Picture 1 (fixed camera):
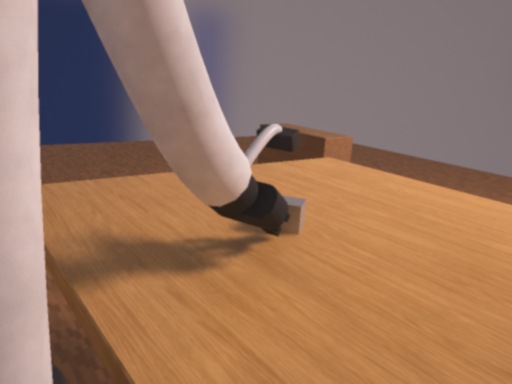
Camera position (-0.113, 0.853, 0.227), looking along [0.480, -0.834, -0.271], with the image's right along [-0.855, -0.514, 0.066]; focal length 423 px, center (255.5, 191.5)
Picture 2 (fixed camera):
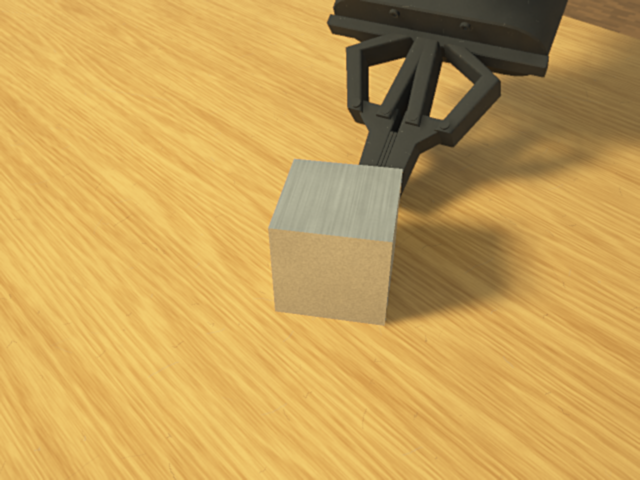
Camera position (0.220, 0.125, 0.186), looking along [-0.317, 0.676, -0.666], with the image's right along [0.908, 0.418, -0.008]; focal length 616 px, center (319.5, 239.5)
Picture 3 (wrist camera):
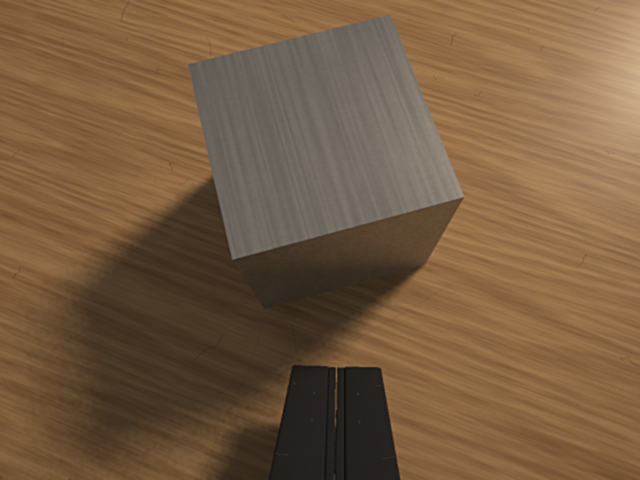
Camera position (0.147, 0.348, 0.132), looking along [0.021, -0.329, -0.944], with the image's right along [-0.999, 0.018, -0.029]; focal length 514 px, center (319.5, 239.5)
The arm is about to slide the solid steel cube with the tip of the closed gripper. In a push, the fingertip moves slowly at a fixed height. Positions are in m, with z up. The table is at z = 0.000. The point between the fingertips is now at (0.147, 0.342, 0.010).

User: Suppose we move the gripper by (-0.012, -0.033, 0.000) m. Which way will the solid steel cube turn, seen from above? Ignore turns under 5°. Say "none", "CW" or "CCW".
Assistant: CCW

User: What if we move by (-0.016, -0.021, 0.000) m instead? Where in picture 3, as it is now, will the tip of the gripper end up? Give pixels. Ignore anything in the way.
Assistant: (399, 295)

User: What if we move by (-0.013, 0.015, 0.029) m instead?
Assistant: (414, 467)

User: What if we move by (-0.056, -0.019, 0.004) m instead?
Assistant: (577, 295)
